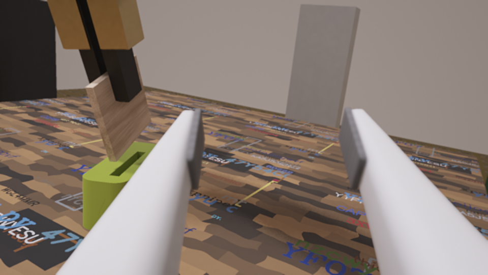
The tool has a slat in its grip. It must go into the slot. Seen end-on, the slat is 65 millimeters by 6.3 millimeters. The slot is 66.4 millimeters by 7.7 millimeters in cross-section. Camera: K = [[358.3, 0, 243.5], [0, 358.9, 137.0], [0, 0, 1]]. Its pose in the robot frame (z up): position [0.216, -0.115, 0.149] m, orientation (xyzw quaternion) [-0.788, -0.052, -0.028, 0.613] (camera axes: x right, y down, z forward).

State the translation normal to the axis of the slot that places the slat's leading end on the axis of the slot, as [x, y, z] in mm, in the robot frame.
[-0.2, -5.1, 0.0]
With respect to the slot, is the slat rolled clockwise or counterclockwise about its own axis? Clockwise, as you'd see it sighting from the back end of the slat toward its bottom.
clockwise
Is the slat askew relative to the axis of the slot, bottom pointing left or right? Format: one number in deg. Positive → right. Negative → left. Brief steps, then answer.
Bottom at (132, 139)
30 mm back along its center line: (123, 109)
If it were straight, that would be at (133, 105)
The difference has a component of 9.3 px left
At about 1.26 px/mm, that's 9.3 / 1.26 = 7.4 mm
Its back end leans asin(7.4 / 30) = 14° that way, so its bottom points right
Final answer: 14
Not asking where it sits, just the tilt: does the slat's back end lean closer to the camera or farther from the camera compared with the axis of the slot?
closer
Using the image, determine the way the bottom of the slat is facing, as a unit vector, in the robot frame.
[0.15, 0.31, -0.94]
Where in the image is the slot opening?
(129, 162)
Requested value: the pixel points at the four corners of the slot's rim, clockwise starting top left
(109, 175), (137, 151), (145, 152), (118, 176)
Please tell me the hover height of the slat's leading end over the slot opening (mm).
19.1
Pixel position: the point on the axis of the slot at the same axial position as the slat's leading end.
(129, 141)
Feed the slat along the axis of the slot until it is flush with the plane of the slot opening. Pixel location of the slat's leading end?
(131, 160)
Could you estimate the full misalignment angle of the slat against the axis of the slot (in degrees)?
20
